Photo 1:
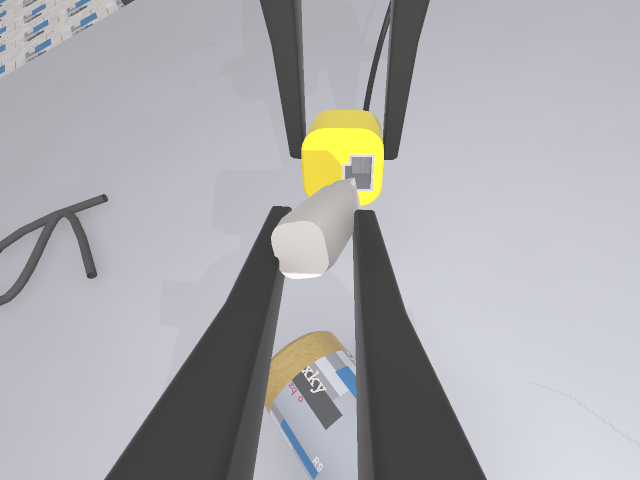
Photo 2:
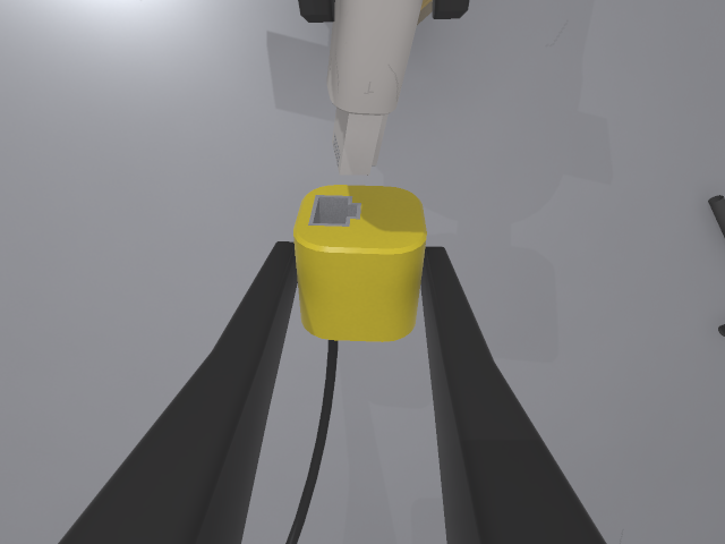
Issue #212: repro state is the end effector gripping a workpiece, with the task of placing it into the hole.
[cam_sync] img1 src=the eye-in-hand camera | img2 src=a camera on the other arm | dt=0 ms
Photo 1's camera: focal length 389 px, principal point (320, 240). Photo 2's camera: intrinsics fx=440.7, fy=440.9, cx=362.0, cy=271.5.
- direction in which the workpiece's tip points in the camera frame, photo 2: [-0.16, 0.62, 0.77]
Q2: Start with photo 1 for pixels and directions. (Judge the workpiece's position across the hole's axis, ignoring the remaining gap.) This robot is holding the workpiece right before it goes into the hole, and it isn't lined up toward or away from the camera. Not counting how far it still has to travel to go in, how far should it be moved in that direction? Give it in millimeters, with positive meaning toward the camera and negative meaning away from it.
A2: +3.9 mm
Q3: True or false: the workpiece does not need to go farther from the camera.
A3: True
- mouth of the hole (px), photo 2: (331, 209)
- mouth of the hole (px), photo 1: (361, 173)
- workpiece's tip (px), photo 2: (350, 158)
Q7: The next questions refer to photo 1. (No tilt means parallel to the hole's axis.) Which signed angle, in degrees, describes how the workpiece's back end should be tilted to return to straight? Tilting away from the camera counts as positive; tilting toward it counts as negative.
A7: +13°
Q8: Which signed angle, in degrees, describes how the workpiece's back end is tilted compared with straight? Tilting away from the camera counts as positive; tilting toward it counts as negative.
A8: -13°
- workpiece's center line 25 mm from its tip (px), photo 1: (332, 214)
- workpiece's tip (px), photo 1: (348, 195)
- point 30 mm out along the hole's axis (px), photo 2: (327, 69)
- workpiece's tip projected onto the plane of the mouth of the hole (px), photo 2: (350, 202)
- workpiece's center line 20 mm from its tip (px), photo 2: (365, 71)
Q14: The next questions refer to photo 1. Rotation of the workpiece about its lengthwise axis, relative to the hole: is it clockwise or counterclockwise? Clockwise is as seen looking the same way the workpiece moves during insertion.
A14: counterclockwise
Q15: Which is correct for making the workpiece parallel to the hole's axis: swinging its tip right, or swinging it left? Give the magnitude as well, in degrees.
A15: 9 degrees left
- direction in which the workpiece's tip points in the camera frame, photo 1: [0.25, -0.31, 0.92]
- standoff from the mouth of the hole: 10.9 mm
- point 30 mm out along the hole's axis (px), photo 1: (360, 212)
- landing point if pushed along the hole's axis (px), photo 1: (349, 183)
